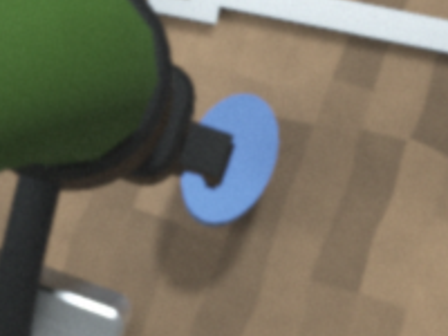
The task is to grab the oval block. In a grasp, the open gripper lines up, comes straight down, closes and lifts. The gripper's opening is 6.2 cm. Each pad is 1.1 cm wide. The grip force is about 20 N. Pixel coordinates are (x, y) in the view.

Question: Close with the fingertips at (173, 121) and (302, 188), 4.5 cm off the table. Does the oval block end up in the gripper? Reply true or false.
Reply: false
